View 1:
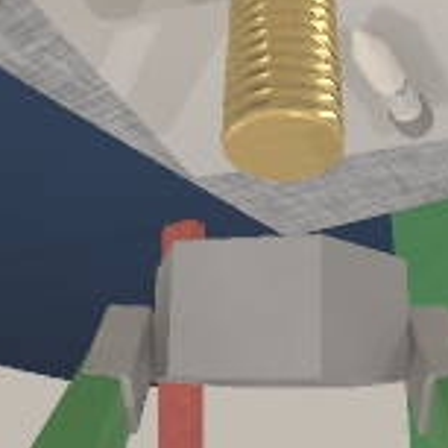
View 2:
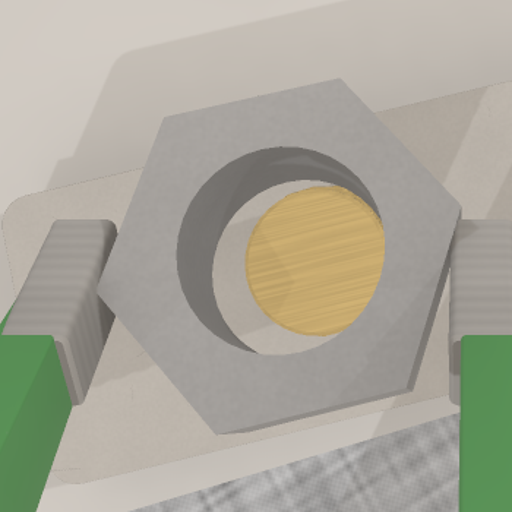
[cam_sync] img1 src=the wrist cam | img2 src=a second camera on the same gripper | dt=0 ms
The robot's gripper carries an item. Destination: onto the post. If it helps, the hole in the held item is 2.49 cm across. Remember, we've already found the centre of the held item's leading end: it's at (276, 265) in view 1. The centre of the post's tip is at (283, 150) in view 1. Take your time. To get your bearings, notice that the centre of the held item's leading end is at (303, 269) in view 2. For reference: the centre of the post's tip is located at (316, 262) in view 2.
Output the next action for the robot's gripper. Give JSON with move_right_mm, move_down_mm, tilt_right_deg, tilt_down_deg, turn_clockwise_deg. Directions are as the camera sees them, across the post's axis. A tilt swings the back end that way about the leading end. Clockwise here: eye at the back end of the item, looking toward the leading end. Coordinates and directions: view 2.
{"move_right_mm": -1.3, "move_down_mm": 0.8, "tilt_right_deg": -1, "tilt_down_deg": 12, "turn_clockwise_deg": 0}
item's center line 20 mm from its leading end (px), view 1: (274, 381)
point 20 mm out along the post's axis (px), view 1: (283, 246)
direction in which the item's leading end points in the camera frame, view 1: [0.01, -0.92, 0.38]
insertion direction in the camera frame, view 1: [0.00, -0.83, 0.56]
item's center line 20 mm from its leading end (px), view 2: (281, 248)
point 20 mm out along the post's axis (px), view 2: (297, 273)
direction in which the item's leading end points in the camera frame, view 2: [-0.01, 0.29, 0.96]
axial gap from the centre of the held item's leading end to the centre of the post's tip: 23 mm
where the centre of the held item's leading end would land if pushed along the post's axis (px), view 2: (325, 257)
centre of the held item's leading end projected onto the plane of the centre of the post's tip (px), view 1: (276, 153)
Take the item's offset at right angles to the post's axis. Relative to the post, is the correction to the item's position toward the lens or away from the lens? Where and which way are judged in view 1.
Toward the lens
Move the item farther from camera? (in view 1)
No
